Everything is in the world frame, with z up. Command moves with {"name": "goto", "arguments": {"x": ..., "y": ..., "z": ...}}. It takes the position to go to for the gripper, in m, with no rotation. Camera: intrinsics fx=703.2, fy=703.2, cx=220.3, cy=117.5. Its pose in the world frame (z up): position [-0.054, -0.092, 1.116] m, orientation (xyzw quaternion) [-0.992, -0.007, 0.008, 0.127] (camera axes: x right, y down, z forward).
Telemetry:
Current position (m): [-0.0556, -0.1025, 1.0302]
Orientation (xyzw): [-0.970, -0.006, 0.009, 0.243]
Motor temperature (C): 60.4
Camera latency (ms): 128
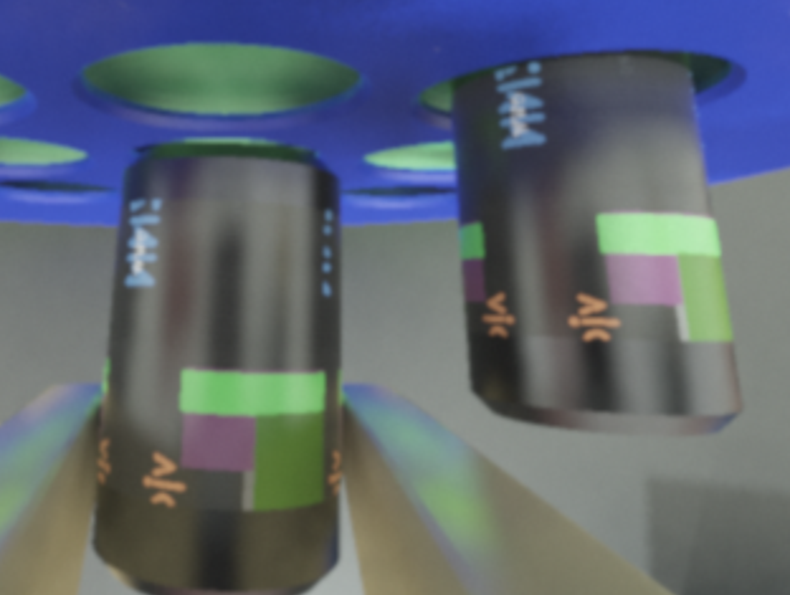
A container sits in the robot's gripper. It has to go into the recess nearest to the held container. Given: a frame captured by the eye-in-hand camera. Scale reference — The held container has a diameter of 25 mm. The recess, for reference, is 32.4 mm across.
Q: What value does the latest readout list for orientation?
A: [-0.970, -0.006, 0.009, 0.243]
